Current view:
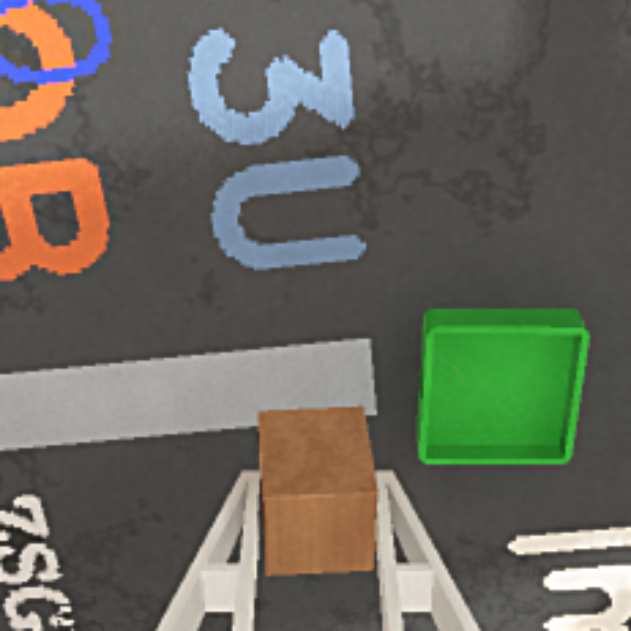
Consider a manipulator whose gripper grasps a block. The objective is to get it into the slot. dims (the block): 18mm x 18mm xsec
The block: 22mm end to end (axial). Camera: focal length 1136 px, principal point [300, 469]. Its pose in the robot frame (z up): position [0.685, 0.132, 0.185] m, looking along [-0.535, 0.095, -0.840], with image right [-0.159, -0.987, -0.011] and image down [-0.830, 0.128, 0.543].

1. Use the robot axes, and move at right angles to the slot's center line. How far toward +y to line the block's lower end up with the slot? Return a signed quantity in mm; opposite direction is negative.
-34

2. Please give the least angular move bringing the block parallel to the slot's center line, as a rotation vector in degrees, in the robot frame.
[-3, 10, 0]

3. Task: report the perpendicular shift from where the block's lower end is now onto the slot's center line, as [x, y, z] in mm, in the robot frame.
[0.1, -34.4, 0.0]

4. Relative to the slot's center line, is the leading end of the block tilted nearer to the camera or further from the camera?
Nearer

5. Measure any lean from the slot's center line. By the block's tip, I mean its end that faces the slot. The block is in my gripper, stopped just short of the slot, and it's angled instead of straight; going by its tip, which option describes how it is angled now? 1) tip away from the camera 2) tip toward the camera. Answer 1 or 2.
2

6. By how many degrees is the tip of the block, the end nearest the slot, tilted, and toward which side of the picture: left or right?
2.8° to the left

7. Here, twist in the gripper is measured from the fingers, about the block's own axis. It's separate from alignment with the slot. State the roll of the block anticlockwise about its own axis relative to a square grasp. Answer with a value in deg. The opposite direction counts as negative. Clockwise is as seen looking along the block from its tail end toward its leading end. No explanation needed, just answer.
-0.3
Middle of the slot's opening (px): [501, 398]
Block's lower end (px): [310, 447]
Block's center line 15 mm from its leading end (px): [317, 506]
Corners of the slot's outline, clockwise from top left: [434, 333], [582, 334], [564, 458], [425, 458]
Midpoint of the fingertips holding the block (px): [317, 484]
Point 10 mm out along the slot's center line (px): [509, 427]
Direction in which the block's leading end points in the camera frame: [-0.07, -0.67, 0.74]
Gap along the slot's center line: 8 mm
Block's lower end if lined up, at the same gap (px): [507, 420]
